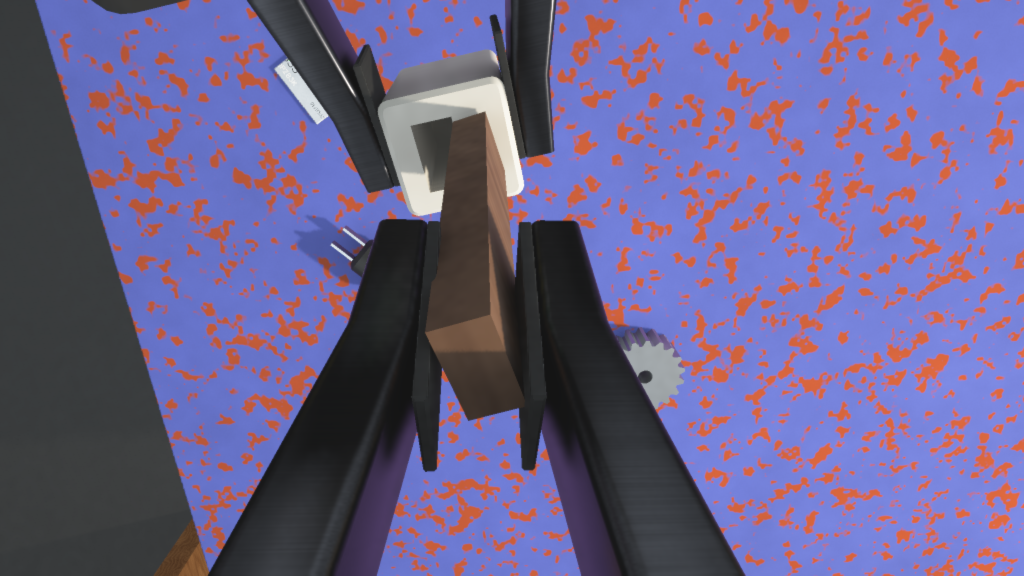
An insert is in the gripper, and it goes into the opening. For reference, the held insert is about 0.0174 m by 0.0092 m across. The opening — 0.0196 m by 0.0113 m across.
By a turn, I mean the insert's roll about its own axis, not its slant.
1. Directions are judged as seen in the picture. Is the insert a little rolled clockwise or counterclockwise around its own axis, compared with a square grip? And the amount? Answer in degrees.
Counterclockwise, 19°
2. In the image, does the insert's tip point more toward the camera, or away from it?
Away
